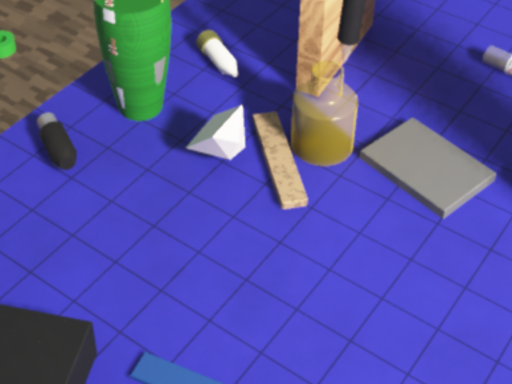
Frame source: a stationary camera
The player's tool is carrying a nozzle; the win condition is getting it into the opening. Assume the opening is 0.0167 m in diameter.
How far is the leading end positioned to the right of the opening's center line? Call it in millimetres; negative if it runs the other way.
9.5
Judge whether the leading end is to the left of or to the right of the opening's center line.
Right
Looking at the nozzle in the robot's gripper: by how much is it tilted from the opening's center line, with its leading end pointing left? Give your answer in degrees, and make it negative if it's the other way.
3
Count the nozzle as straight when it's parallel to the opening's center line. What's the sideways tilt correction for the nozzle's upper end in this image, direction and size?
Left, 3°
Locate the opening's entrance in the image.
x=327, y=70
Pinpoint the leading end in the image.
x=344, y=61
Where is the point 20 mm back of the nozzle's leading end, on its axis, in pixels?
x=348, y=35
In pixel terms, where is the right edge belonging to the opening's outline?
x=341, y=71
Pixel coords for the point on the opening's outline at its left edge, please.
x=314, y=68
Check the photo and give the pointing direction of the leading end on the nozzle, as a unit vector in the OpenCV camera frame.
[-0.06, 0.78, 0.62]
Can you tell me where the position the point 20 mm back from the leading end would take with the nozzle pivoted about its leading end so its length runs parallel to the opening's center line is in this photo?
x=346, y=35
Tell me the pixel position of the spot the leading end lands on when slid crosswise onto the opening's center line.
x=328, y=60
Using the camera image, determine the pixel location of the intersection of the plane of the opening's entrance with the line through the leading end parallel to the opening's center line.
x=343, y=71
